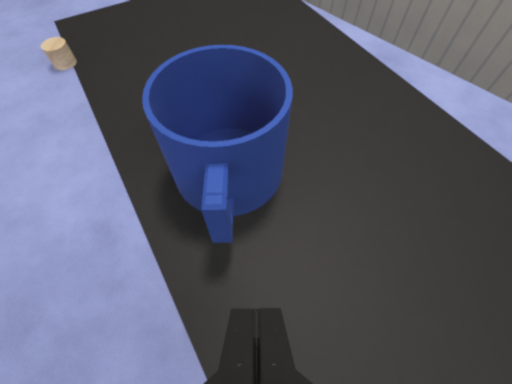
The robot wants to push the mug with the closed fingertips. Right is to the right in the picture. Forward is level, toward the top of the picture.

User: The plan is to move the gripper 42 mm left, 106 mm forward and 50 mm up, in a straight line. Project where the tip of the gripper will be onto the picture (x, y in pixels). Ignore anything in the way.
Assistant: (161, 59)

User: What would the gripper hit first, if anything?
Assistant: Nothing

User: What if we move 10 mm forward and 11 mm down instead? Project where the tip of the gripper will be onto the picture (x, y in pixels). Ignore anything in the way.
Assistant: (256, 311)

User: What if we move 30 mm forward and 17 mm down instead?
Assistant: (256, 271)

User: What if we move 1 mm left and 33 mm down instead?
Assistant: (253, 340)

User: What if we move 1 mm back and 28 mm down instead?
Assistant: (256, 340)

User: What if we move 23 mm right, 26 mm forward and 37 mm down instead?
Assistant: (298, 288)

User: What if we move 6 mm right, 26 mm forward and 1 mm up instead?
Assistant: (268, 267)

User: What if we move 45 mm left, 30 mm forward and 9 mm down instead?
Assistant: (164, 267)

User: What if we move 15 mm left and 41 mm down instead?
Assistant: (227, 341)
